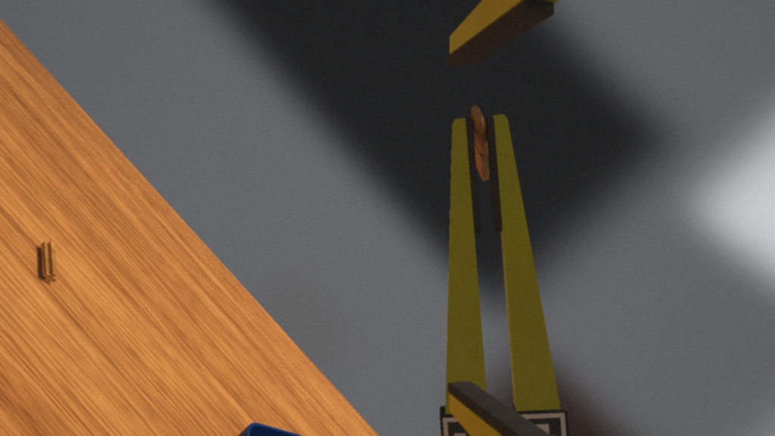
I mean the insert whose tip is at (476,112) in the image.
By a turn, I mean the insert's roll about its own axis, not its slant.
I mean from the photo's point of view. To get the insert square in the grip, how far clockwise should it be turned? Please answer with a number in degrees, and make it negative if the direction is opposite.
15
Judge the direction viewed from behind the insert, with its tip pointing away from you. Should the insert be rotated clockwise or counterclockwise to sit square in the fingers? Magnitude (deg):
counterclockwise, 15°
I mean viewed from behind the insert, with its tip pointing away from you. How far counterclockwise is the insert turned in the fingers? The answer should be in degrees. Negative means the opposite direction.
-15
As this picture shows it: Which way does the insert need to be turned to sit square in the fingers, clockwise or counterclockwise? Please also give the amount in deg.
clockwise, 15°
